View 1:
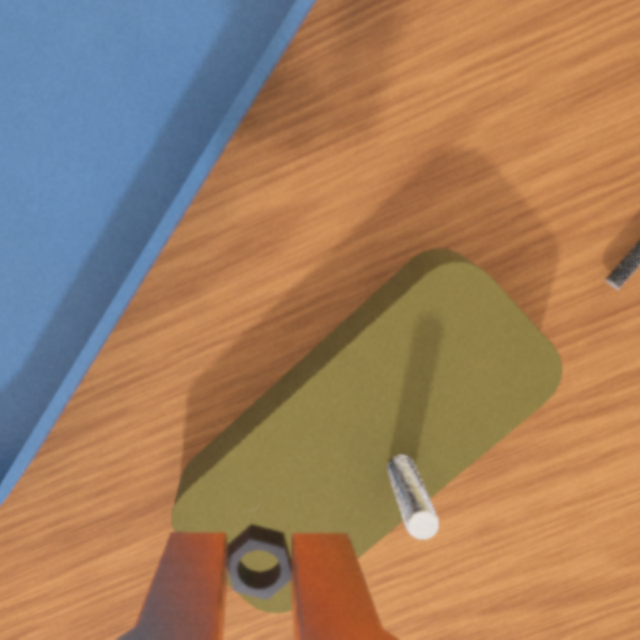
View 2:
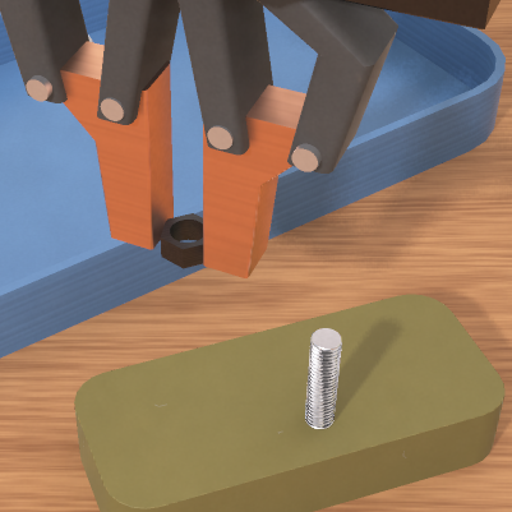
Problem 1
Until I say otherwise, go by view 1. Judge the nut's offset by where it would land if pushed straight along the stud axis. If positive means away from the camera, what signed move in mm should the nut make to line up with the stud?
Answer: +6.9 mm
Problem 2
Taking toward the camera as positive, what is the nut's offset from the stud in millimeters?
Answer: 6.9 mm
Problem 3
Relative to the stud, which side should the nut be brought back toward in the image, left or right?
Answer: Right
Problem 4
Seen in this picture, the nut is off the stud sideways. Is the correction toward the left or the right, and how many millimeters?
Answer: Toward the right, 28.5 mm
